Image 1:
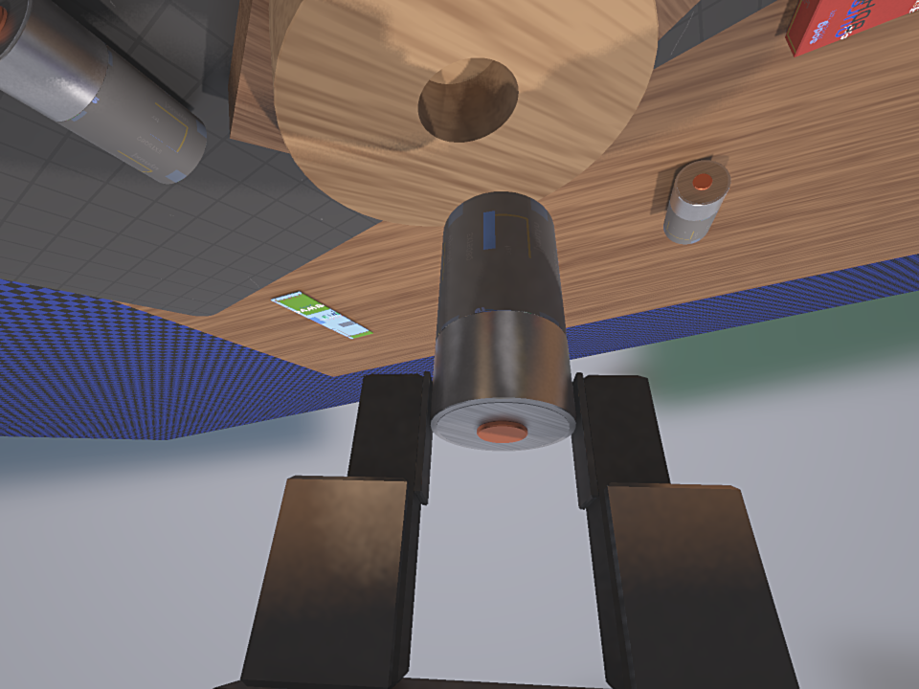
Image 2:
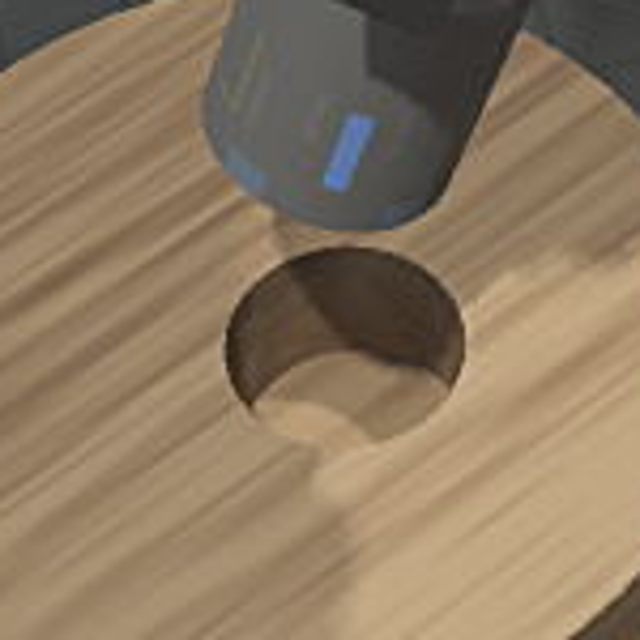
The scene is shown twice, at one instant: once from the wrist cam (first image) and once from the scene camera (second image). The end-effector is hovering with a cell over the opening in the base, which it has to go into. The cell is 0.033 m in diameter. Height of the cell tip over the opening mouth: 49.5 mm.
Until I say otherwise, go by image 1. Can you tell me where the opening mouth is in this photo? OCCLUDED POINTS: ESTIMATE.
[468, 104]
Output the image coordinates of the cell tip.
[498, 236]
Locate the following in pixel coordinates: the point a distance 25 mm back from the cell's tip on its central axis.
[499, 302]
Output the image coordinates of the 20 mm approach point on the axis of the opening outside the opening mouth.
[478, 155]
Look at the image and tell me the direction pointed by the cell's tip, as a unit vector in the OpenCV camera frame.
[0.04, -0.86, 0.51]
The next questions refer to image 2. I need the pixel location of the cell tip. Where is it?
[328, 133]
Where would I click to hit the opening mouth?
[345, 345]
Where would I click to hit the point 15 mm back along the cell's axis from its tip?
[360, 53]
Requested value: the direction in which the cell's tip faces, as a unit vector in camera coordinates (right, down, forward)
[-0.29, 0.60, 0.75]
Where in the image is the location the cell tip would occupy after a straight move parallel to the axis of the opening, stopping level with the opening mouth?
[349, 349]
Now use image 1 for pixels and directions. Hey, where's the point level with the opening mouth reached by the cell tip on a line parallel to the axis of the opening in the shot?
[469, 102]
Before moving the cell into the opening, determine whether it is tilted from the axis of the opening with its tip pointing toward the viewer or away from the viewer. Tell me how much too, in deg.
18.2 degrees away
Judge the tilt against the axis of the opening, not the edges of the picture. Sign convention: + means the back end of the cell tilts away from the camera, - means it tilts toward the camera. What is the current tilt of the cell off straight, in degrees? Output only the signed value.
-18.2
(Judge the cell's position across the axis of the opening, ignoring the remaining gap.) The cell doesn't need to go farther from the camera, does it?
Yes, it does.
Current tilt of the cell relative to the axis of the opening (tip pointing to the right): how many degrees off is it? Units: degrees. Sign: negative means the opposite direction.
7.6
